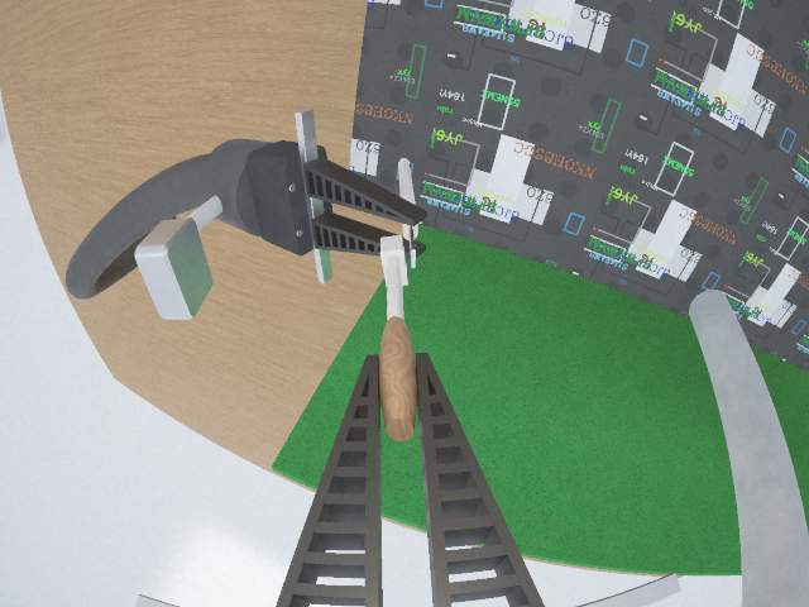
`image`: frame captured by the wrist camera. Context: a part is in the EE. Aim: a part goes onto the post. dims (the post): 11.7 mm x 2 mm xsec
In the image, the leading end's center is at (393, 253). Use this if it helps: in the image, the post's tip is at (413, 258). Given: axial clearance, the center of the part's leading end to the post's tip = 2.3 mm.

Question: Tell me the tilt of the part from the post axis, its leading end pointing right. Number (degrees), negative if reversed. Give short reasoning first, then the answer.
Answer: Leading end at (393, 253)
50 mm back along its center line: (395, 317)
If it were straight, that would be at (395, 321)
The difference has a component of 0.3 px right
At about 2.54 px/mm, that's 0.3 / 2.54 = 0.1 mm
Its rear end leans asin(0.1 / 50) = 0° that way
So: 0
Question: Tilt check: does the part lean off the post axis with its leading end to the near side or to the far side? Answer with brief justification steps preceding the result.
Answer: If it were straight, the part would be seen about 32° from end-on
It's seen about 30° from end-on
Its rear end leans 32 - 30 = 2° to the near side, so its leading end points to the far side
So: Far side
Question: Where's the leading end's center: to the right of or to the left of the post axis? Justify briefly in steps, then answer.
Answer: Leading end at (393, 253), post at (413, 258)
Gap along the axis ≈ 2.3 mm
Pushed straight on, it lands at (393, 251)
Its miss has a component of 19.1 px left
Scale that way ≈ 1.97 px/mm
Offset = 19.1 / 1.97 = 9.7 mm
So: Left
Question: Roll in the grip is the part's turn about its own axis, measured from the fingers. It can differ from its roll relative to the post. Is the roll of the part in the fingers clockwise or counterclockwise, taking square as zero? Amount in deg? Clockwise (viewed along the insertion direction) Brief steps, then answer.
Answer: Across its leading end, its midline runs from (383, 255) to (404, 252)
Square in the fingers, that would run from (383, 253) to (404, 253)
So it's rolled about 7° counterclockwise
So: 7° counterclockwise
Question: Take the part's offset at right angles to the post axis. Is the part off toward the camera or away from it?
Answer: toward
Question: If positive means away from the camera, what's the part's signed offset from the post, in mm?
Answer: -5.4 mm
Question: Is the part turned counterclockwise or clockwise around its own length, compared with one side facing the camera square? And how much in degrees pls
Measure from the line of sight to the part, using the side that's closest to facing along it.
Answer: 7° counterclockwise
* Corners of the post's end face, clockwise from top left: (411, 249), (415, 249), (415, 267), (411, 268)
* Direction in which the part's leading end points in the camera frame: [-0.05, -0.60, 0.80]
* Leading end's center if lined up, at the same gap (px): (413, 261)
